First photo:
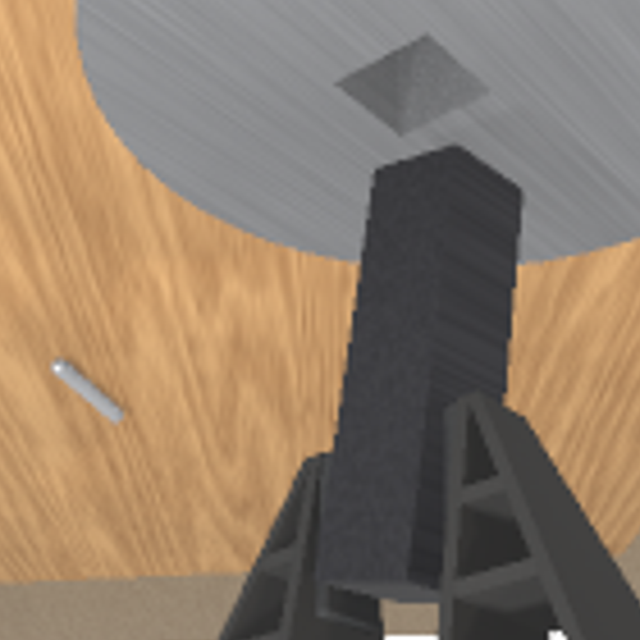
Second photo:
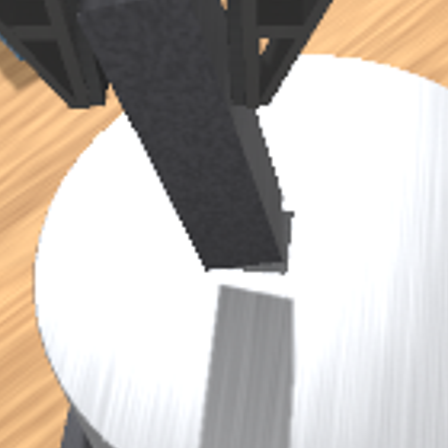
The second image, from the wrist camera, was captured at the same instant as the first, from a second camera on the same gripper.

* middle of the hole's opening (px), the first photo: (413, 87)
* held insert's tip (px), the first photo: (449, 176)
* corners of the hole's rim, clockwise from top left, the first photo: (333, 83), (427, 33), (491, 92), (401, 136)
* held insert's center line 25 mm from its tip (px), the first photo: (427, 362)
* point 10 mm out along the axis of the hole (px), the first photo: (418, 150)
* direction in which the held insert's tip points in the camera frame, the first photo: [0.12, -0.90, 0.41]
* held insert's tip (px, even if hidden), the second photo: (245, 235)
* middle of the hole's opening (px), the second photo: (252, 239)
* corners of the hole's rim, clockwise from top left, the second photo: (218, 204), (294, 210), (286, 274), (208, 268)
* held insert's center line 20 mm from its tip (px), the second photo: (212, 153)
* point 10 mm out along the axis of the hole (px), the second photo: (251, 204)
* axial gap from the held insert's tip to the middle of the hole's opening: 10.2 mm
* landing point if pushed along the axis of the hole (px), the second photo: (247, 269)
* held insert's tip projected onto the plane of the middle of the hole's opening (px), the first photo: (443, 113)
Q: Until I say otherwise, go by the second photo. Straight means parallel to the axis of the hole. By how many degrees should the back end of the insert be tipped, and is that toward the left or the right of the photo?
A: 13°, toward the right.
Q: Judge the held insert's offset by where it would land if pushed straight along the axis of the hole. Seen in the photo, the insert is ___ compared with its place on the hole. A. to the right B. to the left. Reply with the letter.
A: B
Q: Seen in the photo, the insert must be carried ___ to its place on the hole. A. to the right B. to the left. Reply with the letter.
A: A
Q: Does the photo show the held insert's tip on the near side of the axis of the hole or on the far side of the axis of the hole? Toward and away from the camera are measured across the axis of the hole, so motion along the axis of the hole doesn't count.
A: near side
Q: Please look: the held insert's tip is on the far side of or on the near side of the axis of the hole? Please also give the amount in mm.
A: 6.8 mm to the near side
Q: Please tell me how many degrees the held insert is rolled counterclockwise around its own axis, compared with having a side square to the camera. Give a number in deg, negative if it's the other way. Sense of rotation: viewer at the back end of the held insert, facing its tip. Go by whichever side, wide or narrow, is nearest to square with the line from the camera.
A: -19
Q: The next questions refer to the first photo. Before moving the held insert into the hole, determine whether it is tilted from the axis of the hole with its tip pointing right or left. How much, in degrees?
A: 11° right
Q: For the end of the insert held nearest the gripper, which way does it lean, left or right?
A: left
